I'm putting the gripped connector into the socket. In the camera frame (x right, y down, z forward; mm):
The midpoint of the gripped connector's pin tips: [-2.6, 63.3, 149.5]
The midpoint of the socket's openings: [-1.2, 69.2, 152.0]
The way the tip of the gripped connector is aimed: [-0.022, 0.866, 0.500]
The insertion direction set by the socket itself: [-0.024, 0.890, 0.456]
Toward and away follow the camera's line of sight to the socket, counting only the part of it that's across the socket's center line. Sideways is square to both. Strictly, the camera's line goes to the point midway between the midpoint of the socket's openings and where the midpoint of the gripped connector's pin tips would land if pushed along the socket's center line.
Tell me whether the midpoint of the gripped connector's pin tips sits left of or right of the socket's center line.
Left
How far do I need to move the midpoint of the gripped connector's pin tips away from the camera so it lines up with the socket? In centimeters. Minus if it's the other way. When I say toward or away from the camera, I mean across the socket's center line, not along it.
-0.04
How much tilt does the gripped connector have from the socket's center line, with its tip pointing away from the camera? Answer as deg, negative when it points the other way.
2.9
